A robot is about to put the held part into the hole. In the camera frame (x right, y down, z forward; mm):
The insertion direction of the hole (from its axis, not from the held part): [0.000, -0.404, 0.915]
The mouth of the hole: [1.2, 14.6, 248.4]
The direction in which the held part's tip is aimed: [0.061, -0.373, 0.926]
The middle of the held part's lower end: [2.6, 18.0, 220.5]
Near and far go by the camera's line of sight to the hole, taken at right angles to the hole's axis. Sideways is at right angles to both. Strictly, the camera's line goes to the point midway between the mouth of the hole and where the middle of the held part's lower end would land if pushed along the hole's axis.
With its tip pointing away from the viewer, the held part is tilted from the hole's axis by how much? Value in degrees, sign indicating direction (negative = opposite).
1.9
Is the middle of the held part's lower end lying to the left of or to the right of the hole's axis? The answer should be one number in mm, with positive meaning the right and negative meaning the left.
2
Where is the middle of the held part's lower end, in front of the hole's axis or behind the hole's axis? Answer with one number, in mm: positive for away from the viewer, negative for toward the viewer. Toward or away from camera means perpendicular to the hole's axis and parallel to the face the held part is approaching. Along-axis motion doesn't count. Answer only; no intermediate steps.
-8
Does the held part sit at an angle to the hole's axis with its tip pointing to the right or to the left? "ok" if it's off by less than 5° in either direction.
ok
